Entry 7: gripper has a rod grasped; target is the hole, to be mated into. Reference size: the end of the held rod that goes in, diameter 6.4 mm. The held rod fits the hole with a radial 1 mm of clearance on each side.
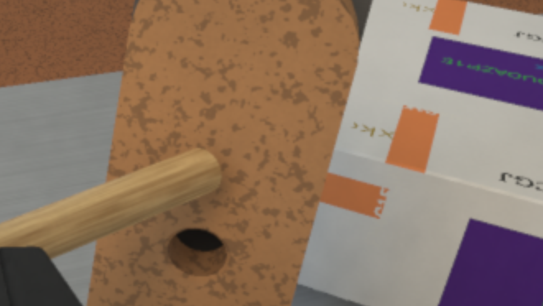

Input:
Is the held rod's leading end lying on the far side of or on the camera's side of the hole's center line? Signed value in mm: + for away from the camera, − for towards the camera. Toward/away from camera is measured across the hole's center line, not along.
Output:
-15.5
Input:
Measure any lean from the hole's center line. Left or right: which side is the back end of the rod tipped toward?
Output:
Left
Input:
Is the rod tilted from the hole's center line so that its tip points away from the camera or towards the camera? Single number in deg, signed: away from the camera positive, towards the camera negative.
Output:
0
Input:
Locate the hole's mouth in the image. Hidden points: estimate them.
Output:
(196, 255)
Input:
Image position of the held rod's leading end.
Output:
(204, 169)
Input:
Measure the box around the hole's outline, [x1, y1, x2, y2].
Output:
[167, 230, 226, 278]
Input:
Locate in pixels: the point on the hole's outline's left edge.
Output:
(167, 248)
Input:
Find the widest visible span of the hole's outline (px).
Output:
60 px
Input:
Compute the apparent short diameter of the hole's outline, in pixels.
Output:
47 px
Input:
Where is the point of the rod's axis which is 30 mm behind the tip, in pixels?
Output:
(46, 233)
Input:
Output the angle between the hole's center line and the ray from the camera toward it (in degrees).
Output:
33 degrees
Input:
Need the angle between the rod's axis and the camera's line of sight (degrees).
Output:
43 degrees
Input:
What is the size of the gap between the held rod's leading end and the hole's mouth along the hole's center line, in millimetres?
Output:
1.7 mm
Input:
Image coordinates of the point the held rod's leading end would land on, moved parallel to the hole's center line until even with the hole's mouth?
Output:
(206, 163)
